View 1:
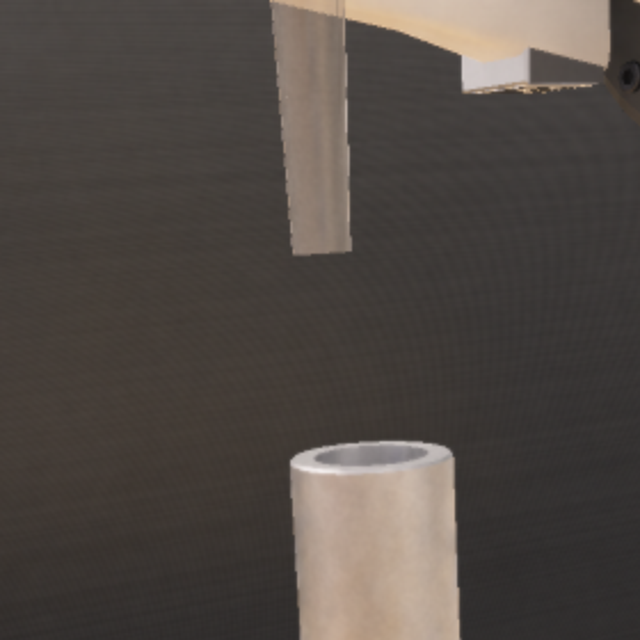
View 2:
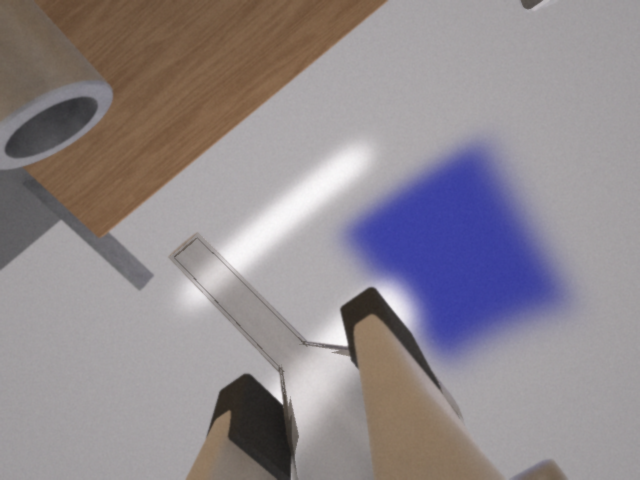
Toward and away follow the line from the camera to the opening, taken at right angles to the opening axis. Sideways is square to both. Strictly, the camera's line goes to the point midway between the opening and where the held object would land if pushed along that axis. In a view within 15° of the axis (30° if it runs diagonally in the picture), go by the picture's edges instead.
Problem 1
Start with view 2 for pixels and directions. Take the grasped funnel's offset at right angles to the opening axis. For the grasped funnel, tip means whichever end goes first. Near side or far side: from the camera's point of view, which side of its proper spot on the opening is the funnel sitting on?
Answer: Far side
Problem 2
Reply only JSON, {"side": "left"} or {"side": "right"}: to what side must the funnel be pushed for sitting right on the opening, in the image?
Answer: {"side": "left"}
